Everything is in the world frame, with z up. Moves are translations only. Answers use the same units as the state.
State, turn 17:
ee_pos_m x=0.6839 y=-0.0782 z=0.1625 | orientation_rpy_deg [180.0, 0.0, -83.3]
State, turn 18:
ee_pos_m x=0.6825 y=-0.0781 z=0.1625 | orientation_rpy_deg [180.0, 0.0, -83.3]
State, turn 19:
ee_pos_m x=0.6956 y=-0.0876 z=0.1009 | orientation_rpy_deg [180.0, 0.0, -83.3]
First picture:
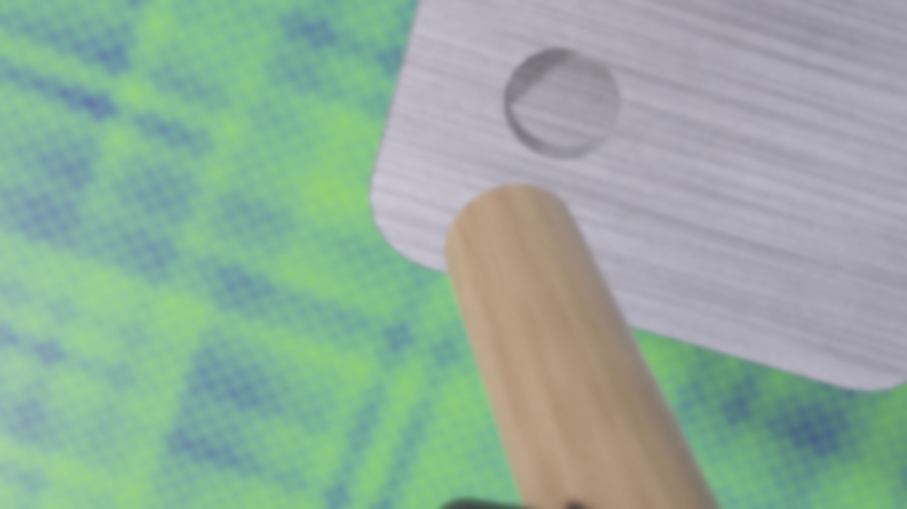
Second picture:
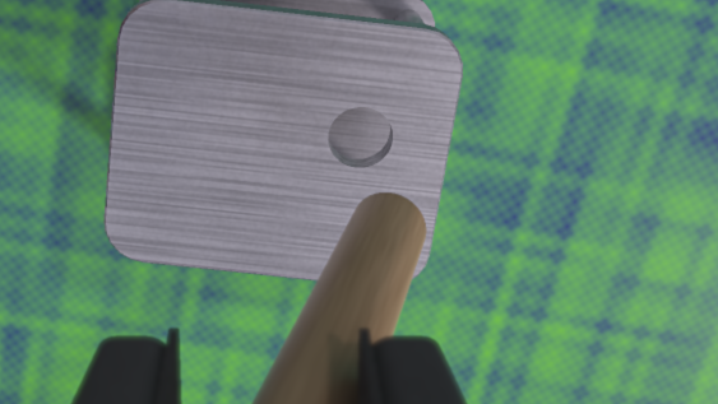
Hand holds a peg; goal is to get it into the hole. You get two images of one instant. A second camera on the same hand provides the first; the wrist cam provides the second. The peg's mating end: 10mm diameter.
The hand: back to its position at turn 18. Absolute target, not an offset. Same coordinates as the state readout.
x=0.6825 y=-0.0781 z=0.1625
